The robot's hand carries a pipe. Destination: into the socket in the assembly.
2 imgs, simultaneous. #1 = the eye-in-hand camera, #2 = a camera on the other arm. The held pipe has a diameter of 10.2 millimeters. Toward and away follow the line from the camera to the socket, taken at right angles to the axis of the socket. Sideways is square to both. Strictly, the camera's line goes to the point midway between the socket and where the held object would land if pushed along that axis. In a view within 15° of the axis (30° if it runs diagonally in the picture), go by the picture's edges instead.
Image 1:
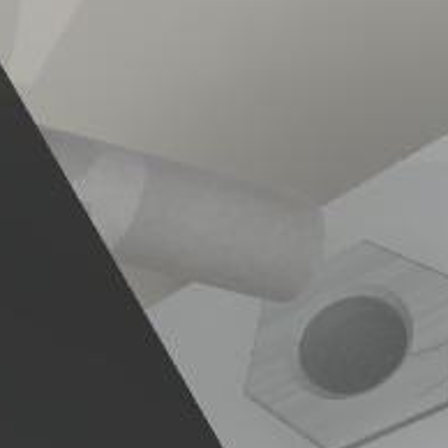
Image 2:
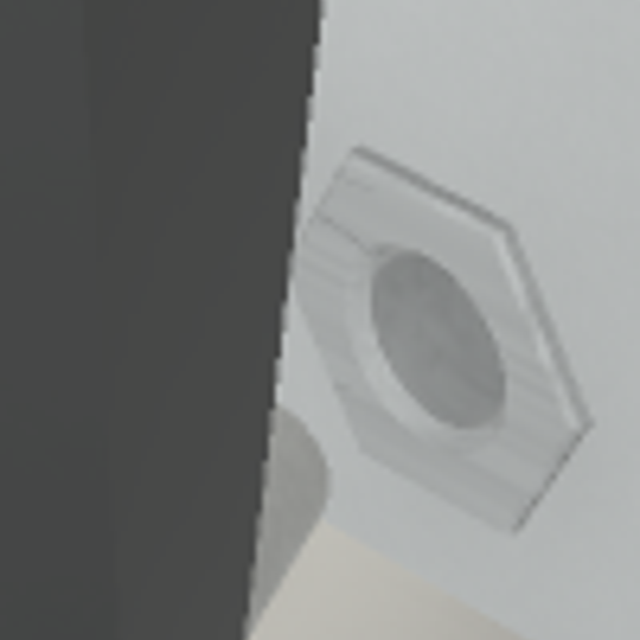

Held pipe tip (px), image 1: (287, 248)
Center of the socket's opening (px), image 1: (345, 339)
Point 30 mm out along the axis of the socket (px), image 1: (152, 171)
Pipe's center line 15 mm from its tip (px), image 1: (136, 209)
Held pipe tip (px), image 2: (239, 465)
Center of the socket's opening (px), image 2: (424, 349)
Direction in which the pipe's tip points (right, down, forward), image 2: [0.32, -0.65, 0.69]
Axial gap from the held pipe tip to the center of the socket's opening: 12 mm
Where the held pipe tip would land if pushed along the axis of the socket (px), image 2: (399, 370)
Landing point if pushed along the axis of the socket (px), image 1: (356, 310)

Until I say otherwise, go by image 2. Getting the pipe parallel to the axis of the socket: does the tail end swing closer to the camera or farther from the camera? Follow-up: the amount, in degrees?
Farther, 19.2 deg

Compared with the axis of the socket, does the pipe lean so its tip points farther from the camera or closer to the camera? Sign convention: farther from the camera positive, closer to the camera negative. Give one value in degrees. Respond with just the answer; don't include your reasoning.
19.2

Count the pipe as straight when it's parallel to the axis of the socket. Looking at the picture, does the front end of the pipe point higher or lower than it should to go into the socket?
higher

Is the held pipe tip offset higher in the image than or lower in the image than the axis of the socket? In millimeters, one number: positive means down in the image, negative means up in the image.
0

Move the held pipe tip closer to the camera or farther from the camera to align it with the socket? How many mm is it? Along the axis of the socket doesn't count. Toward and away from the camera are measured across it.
Closer, 3 mm

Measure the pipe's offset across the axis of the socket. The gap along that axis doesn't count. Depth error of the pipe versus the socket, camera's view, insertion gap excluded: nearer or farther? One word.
farther

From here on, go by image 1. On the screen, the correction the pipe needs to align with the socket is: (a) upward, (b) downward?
(b) downward

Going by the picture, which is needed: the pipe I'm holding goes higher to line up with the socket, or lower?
lower

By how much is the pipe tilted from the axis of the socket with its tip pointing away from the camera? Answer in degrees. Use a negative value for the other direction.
-9.2
